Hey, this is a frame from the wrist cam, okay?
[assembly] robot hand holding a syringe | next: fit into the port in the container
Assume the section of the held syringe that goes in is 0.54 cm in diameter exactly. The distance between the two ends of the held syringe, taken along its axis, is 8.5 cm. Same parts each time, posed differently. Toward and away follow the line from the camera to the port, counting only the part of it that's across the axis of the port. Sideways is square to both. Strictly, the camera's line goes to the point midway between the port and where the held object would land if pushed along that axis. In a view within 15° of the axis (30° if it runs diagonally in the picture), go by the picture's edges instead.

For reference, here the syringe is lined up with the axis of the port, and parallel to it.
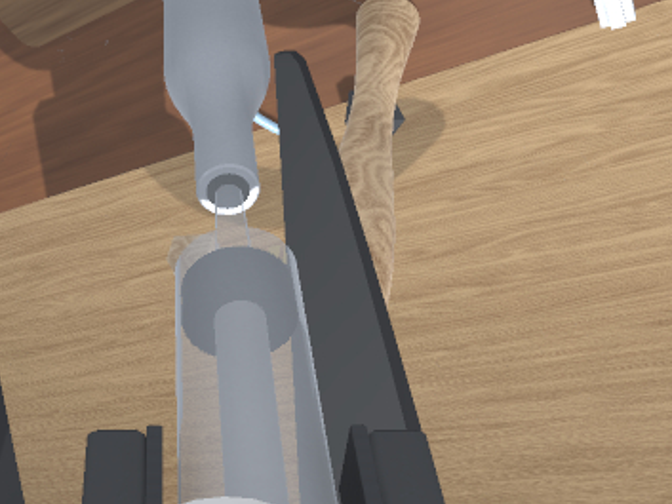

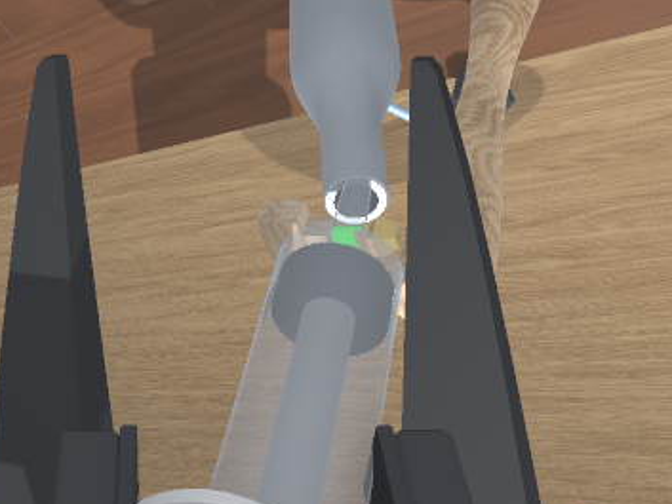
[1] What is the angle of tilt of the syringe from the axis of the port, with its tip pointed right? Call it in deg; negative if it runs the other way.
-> 11
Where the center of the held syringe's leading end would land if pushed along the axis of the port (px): (357, 184)
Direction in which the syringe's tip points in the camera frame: [0.29, -0.63, 0.72]
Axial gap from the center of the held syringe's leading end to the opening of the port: 0.6 mm

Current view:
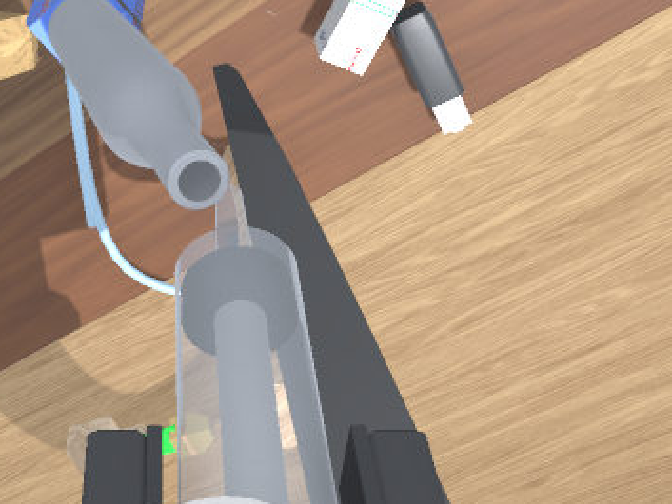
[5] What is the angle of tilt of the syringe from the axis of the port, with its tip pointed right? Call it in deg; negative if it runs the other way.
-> 12
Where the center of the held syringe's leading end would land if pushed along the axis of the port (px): (224, 189)
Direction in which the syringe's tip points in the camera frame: [0.00, -0.60, 0.80]
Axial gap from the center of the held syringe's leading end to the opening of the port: 2.4 mm

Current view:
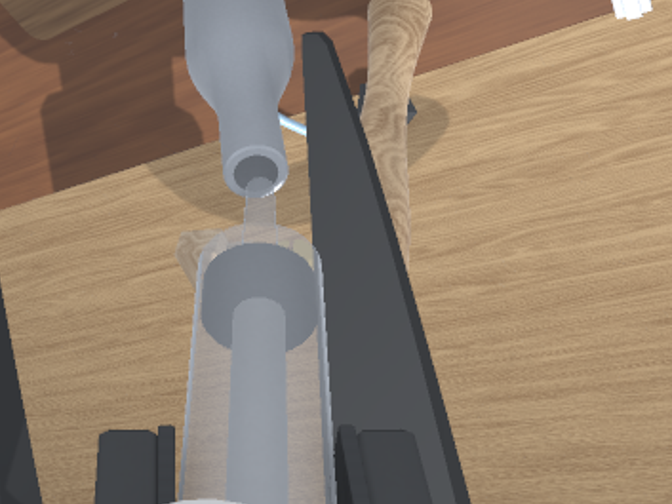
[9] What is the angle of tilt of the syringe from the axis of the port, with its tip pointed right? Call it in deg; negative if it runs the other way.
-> 5
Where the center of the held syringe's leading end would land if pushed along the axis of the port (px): (260, 186)
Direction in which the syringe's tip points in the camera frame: [0.09, -0.62, 0.78]
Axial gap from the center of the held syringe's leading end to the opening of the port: 0.3 mm

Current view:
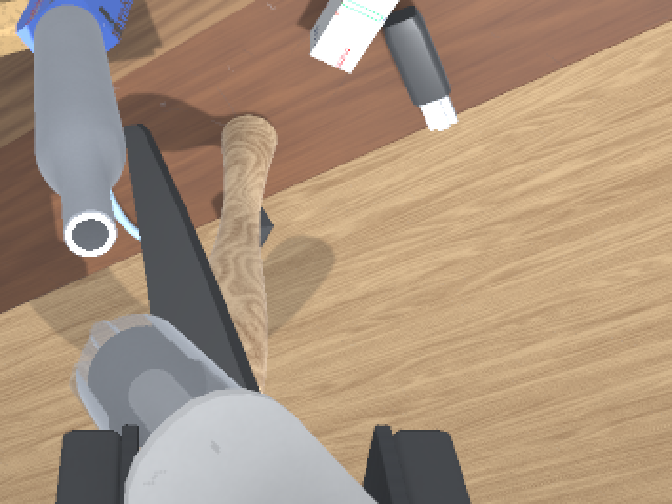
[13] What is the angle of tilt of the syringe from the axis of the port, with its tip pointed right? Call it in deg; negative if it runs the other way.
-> -12
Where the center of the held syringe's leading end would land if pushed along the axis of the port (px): (93, 250)
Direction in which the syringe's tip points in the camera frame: [-0.31, -0.17, 0.94]
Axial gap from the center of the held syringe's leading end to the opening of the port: 27.7 mm

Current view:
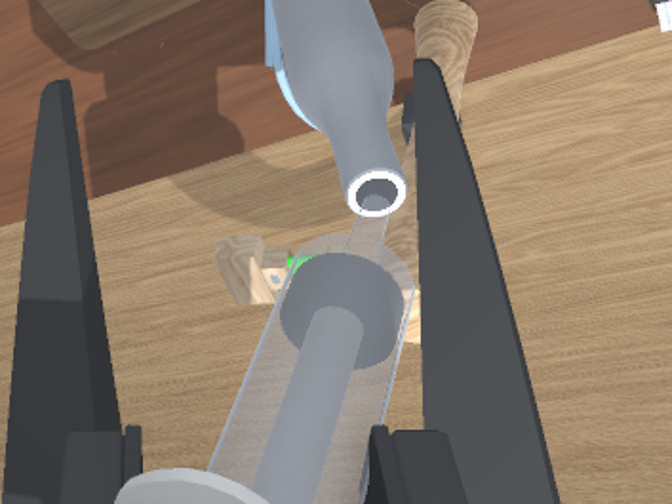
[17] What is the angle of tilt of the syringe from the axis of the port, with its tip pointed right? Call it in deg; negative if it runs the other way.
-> 20
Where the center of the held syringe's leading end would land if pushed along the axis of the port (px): (367, 175)
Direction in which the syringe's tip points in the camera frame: [0.35, -0.57, 0.74]
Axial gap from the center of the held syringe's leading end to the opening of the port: 8.2 mm
